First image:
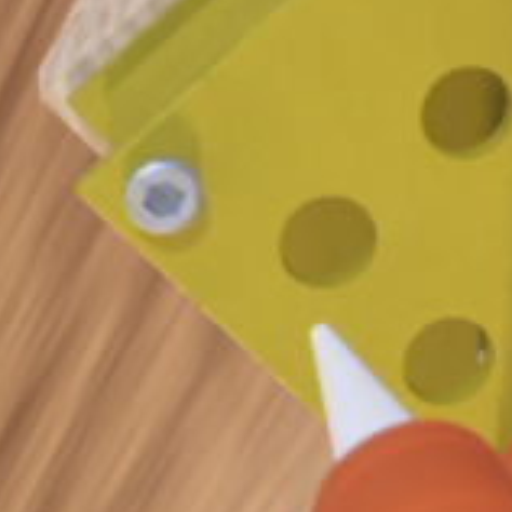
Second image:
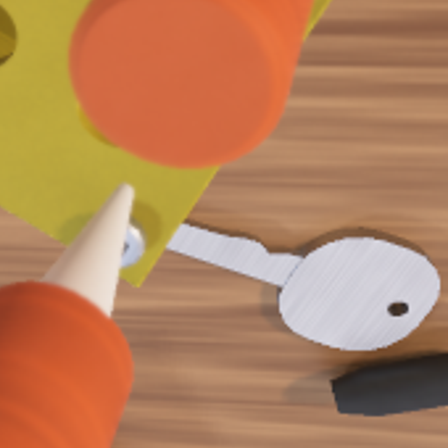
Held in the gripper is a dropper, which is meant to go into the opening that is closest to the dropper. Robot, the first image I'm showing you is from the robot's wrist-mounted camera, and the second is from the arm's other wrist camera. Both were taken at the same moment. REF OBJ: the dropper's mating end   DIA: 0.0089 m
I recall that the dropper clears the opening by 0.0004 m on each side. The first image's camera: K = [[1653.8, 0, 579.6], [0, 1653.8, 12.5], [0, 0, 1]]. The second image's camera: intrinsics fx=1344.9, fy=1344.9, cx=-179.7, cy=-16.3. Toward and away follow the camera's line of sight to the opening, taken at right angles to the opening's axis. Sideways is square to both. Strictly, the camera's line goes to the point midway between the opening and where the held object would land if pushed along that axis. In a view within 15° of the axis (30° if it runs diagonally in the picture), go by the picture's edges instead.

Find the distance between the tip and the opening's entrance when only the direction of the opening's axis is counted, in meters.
0.014 m
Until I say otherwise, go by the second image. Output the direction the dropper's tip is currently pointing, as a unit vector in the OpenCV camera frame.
[0.41, -0.33, 0.85]
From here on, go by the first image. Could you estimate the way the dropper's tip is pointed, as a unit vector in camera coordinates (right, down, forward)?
[-0.35, -0.24, 0.91]
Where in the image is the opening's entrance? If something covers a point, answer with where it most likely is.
[328, 242]
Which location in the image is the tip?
[320, 333]
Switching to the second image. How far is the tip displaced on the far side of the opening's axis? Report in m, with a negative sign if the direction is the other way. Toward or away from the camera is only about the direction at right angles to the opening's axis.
0.000
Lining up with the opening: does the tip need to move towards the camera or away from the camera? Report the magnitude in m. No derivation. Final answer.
0.000 m
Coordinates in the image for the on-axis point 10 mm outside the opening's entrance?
[96, 152]
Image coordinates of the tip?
[125, 191]
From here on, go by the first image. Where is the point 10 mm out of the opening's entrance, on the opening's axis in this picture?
[347, 280]
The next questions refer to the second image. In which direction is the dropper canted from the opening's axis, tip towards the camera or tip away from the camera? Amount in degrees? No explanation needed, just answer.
away, 2.6°
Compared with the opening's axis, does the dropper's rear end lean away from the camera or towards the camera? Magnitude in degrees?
towards, 2.6°
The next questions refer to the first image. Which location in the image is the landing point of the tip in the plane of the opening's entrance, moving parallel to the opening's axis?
[296, 275]
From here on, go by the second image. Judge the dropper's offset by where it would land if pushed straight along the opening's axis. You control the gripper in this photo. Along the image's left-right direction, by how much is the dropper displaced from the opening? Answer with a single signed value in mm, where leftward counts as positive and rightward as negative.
-4 mm
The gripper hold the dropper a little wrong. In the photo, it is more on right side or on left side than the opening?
Right side
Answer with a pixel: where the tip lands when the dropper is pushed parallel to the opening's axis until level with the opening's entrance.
[152, 129]
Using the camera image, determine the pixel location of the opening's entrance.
[117, 111]
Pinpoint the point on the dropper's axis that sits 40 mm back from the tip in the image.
[19, 417]
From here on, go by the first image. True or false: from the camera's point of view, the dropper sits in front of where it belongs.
False
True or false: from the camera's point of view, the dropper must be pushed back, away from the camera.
False
